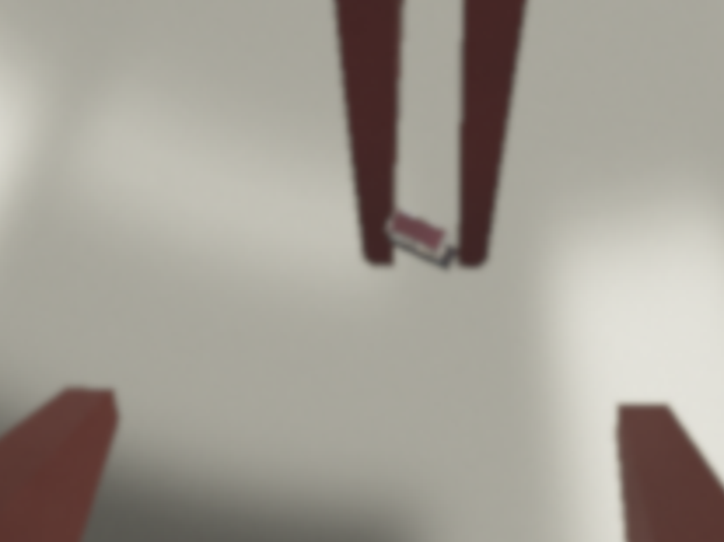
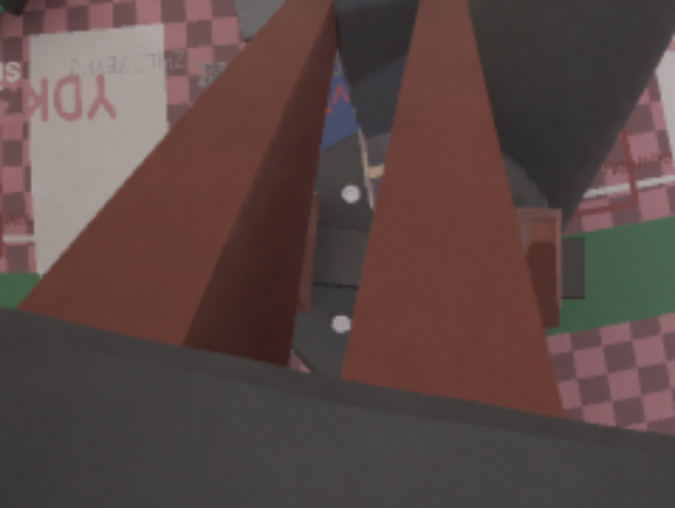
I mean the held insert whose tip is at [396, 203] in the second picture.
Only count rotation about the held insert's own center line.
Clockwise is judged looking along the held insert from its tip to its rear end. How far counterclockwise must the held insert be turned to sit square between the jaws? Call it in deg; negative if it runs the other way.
+24
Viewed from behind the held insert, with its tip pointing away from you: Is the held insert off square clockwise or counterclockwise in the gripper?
Counterclockwise
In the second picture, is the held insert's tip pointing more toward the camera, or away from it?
Away
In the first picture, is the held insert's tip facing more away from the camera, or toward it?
Toward
